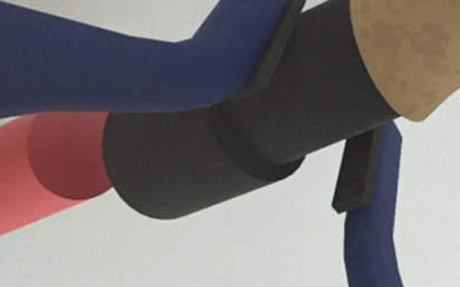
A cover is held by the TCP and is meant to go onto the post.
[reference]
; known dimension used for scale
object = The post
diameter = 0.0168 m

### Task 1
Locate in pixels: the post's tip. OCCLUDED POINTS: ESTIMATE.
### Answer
(84, 143)
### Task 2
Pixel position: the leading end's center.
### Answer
(168, 144)
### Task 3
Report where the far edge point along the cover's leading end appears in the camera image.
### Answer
(216, 120)
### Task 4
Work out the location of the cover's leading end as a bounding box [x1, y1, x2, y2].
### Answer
[100, 77, 221, 220]
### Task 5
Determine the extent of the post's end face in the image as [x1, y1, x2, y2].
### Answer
[27, 92, 131, 200]
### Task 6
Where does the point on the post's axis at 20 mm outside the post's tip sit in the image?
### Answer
(178, 101)
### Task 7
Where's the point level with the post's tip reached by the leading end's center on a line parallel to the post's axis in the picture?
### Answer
(112, 167)
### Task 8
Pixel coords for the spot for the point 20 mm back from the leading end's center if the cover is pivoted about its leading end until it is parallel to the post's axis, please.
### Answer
(269, 101)
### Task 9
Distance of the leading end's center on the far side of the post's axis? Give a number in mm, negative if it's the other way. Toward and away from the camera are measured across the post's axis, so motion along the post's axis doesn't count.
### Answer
3.1
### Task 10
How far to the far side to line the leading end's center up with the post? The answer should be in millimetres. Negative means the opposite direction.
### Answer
-3.1
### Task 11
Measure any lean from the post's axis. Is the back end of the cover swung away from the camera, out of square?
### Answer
No
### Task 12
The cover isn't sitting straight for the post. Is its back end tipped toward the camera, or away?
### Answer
Toward
